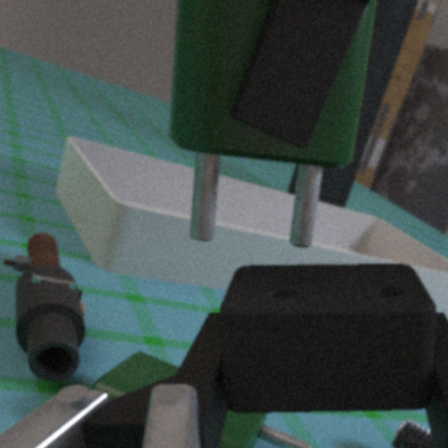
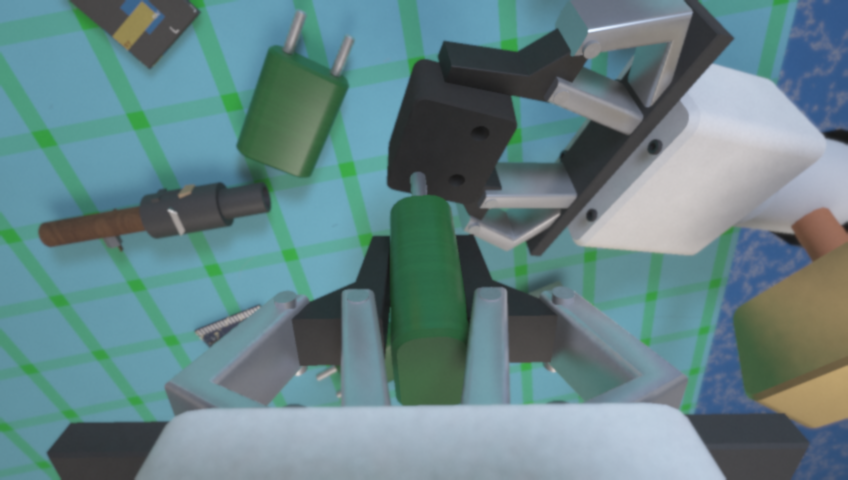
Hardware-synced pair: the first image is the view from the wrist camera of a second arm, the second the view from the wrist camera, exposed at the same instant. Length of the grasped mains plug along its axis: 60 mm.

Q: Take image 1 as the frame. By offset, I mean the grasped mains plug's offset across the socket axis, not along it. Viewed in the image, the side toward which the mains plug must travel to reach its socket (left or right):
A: Right
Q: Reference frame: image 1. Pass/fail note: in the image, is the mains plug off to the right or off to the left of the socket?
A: Off to the left
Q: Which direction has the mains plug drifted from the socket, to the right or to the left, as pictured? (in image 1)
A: It has drifted to the left.
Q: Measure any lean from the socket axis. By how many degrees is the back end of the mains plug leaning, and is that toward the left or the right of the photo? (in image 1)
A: 9°, toward the right.
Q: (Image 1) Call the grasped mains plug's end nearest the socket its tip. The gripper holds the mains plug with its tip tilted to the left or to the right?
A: The tip is tilted to the left.
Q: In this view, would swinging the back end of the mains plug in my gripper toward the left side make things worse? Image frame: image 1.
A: No
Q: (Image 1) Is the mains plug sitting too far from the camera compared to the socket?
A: Yes
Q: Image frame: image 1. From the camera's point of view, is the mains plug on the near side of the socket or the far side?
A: The far side.
